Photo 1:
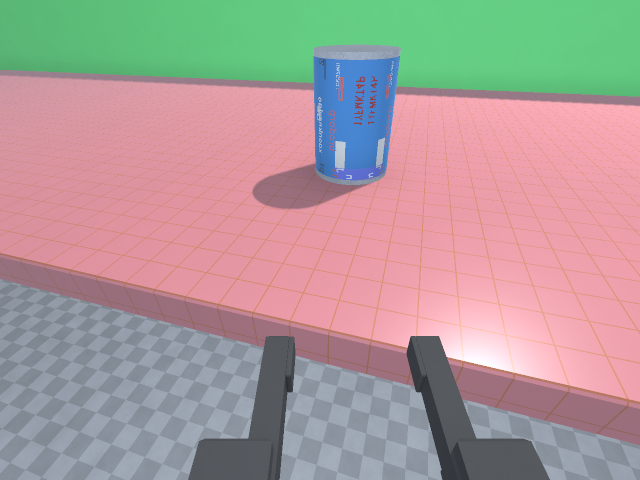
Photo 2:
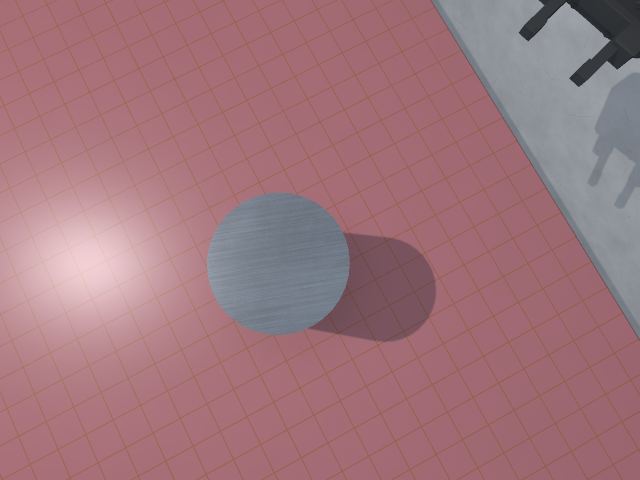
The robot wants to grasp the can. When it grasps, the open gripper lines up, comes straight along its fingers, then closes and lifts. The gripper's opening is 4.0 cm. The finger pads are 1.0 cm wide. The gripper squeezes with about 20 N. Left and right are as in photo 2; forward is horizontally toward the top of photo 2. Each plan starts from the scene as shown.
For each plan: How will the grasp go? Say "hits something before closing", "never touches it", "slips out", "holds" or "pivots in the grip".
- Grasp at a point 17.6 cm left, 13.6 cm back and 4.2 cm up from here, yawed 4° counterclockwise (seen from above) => hits something before closing
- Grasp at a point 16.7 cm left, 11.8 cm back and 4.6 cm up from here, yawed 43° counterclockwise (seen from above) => never touches it
